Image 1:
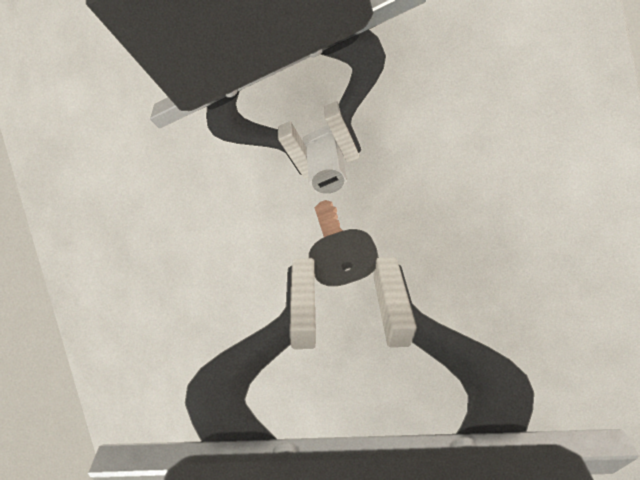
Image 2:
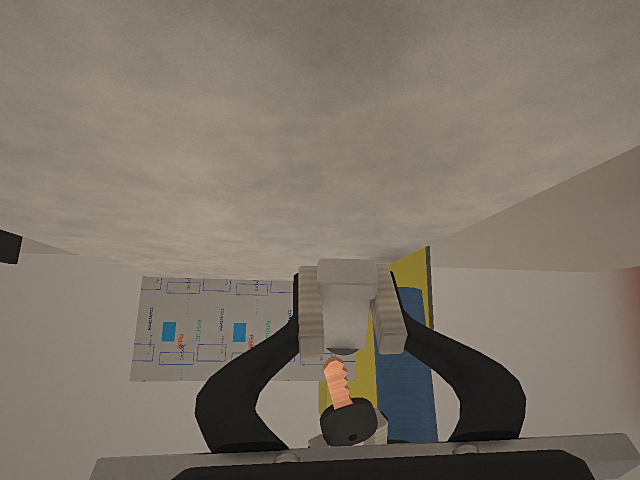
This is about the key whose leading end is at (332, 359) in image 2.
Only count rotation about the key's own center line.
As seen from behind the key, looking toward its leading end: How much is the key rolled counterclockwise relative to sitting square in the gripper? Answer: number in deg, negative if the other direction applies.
16
